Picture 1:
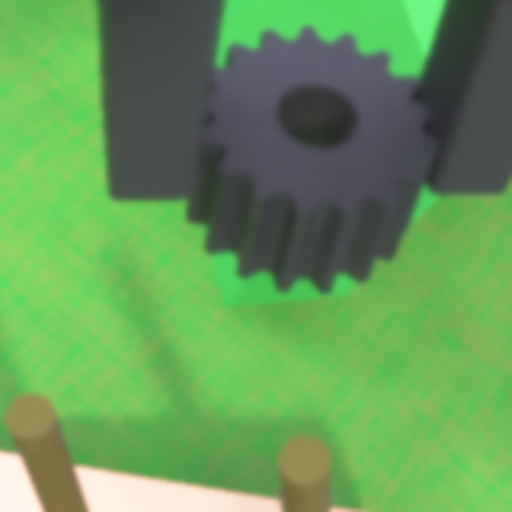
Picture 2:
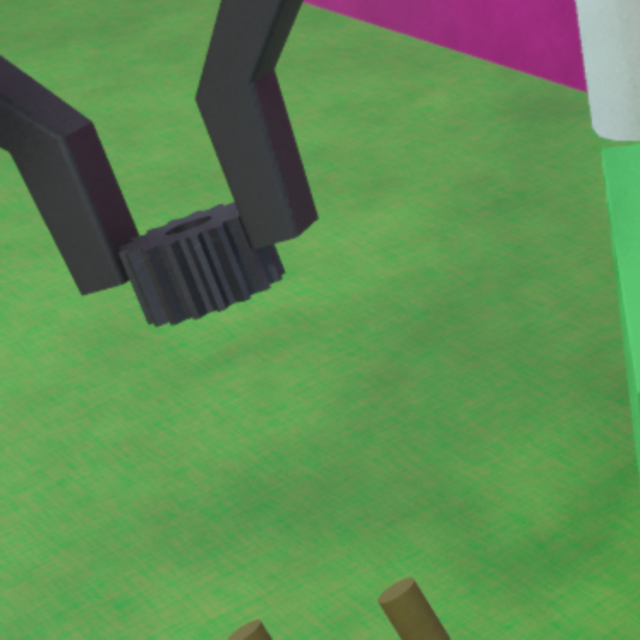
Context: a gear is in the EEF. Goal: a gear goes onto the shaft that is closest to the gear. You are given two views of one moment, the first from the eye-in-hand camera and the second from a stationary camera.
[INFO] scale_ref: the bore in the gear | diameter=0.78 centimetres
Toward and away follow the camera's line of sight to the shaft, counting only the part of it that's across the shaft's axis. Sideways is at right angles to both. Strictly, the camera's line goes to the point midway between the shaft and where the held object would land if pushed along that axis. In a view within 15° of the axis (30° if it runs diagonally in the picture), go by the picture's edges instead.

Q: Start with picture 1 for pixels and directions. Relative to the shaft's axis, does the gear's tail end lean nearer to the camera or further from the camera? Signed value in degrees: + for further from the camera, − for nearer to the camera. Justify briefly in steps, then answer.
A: Leading end at (296, 198)
10 mm back along its center line: (313, 133)
If it were straight, that would be at (293, 135)
The difference has a component of 2.2 px further from the camera
At about 8.42 px/mm, that's 2.2 / 8.42 = 0.3 mm
Its tail end leans asin(0.3 / 10) = 2° that way, so its leading end points nearer to the camera
Answer: 2
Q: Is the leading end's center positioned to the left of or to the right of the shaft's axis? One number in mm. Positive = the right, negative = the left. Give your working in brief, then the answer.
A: Leading end at (296, 198), shaft at (304, 460)
Gap along the axis ≈ 58.5 mm
Pushed straight on, it lands at (304, 454)
Its miss has a component of 0.5 px to the left
Scale that way ≈ 7.51 px/mm
Offset = 0.5 / 7.51 = 0.1 mm
Answer: -0.1
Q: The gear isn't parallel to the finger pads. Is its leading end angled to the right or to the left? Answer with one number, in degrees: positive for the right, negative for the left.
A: 0
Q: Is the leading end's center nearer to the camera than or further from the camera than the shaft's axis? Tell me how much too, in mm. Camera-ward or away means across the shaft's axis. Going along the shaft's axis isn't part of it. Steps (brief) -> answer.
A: Picture 1: leading end at (296, 198), shaft at (304, 460)
Picture 2: leading end at (217, 297), shaft at (395, 590)
Let g be the gap along the axis, d the offset away from picture 1's camera, and s the offset to the right in picture 1
s ≈ -0.1 mm
In picture 1 it looks 25.8 mm out along the axis: 0.43 g + 0.9 d = 25.8
In picture 2 it looks 55.8 mm out along the axis: 0.95 g + 0.26 d - 0.18 s = 55.8
Solving: g = 58.5 mm, d = 0.7 mm
Answer: further, 0.7 mm
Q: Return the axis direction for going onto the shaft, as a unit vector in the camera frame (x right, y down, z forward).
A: [0.17, 0.61, 0.77]
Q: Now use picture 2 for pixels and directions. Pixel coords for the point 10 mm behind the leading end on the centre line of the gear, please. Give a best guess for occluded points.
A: (194, 240)
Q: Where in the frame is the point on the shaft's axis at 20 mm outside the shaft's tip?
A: (336, 493)
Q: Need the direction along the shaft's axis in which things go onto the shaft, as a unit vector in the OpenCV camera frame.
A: [0.46, 0.86, 0.23]
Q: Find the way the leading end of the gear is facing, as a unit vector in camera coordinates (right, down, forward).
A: [0.29, 0.92, 0.26]
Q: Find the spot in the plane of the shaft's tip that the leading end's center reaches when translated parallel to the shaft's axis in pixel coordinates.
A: (397, 587)
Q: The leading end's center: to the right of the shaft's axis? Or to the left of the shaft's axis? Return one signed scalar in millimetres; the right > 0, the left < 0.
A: 0.5
